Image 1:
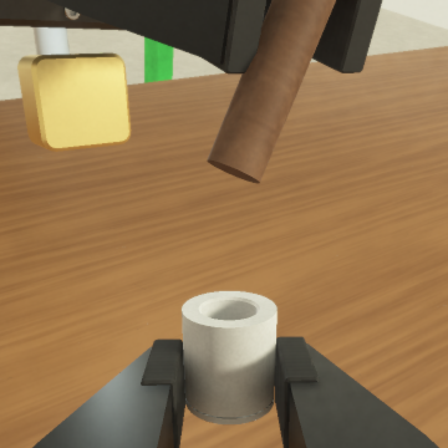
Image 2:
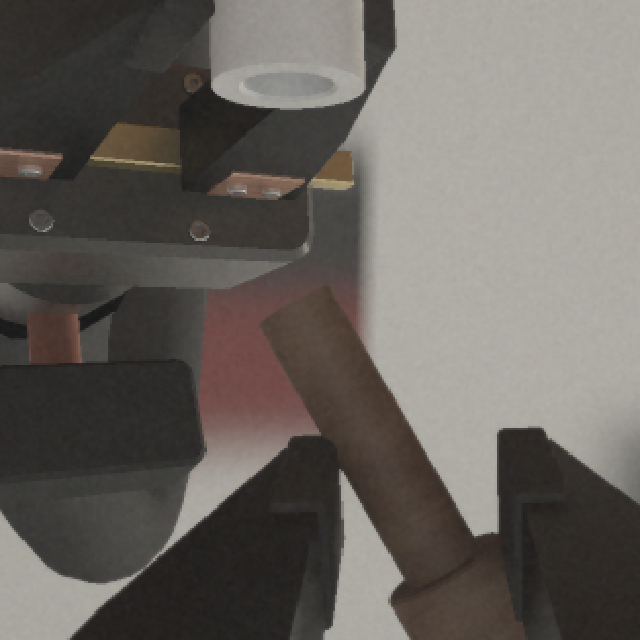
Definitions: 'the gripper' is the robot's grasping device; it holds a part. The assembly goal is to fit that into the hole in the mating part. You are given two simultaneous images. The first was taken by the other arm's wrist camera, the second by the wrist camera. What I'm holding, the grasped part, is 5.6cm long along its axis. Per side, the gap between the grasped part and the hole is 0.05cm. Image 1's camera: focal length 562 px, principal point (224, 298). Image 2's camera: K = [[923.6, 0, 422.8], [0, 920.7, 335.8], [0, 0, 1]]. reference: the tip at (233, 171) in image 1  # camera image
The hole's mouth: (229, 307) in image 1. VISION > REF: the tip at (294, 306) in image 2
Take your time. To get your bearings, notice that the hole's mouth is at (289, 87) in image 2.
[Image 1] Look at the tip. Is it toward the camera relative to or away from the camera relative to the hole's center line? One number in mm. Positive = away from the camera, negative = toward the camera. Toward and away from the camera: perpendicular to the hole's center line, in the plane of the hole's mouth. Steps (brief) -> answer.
Image 1: tip at (233, 171), hole at (229, 307)
Image 2: tip at (294, 306), hole at (289, 87)
Let g be the gap along the axis, d the offset away from image 1's camera, and s the offset to the right in image 1
s ≈ 0.9 mm
In image 1 it looks 27.3 mm out along the axis: 0.92 g + 0.38 d = 27.3
In image 2 it looks 30.0 mm out along the axis: 0.96 g - 0.26 d + 0.12 s = 30.0
Solving: g = 30.6 mm, d = -2.1 mm
Final answer: -2.1
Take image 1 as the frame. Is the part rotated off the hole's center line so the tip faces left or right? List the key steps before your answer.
Tip at (233, 171)
30 mm back along its center line: (292, 28)
If it were straight, that would be at (233, 3)
The difference has a component of 62.0 px right
At about 5.31 px/mm, that's 62.0 / 5.31 = 11.7 mm
Its back end leans asin(11.7 / 30) = 23° that way, so its tip points left
Final answer: Left
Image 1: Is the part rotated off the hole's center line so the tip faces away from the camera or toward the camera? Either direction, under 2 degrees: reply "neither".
Toward
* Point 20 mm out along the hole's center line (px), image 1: (228, 220)
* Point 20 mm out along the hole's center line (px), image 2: (293, 229)
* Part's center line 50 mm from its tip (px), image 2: (471, 613)
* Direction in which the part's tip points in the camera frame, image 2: [-0.50, -0.87, 0.03]
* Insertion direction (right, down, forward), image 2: [-0.04, -1.00, 0.03]
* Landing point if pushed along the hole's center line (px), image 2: (287, 93)
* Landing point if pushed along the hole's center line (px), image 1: (233, 312)
